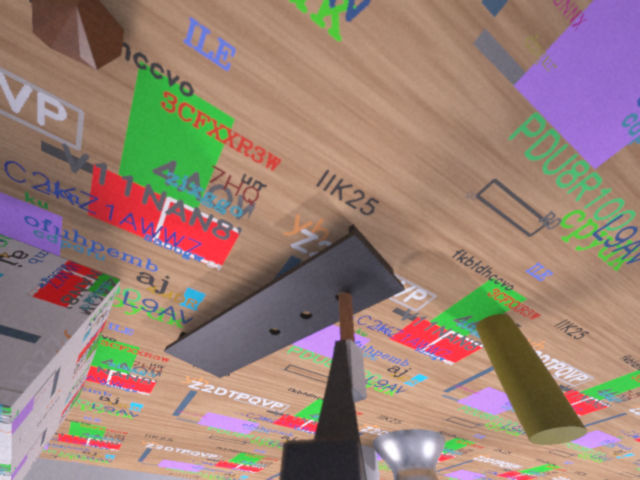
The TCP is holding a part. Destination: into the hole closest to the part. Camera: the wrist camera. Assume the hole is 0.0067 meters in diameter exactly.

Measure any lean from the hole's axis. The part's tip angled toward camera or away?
away

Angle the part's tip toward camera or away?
toward

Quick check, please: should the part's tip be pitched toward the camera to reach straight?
Yes

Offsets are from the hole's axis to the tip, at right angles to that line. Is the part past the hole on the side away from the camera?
No

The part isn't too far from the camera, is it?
No, it isn't.

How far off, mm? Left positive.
-2 mm

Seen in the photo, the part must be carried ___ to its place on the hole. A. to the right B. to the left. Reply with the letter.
B
